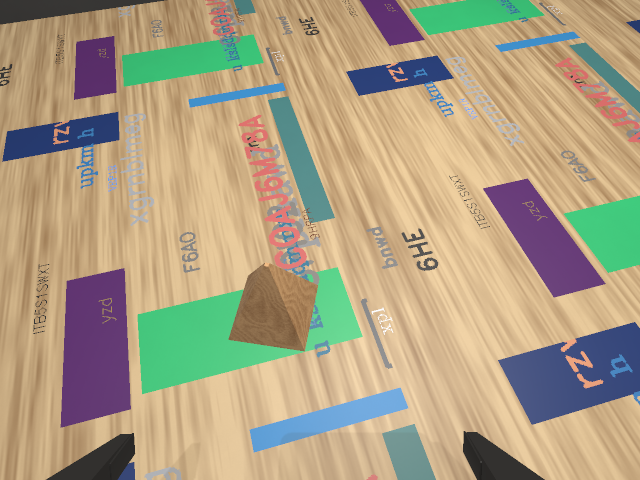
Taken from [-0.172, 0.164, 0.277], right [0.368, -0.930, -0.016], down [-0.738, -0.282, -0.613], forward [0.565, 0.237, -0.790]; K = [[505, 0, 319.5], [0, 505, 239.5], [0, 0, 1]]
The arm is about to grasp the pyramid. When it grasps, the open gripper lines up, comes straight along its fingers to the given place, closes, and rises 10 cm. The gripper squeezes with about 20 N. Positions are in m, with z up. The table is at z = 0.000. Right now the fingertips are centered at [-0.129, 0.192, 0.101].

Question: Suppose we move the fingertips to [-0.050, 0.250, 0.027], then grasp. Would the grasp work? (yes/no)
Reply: no

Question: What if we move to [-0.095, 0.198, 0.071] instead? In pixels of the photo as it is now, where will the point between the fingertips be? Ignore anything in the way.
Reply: [320, 381]

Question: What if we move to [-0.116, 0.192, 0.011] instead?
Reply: [318, 470]

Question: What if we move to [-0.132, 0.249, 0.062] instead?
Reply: [175, 425]

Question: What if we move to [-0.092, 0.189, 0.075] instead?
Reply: [342, 378]

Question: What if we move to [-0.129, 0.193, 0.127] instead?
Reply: [290, 415]

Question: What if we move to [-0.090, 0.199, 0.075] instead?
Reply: [322, 365]

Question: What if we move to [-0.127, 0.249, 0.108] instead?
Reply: [151, 371]
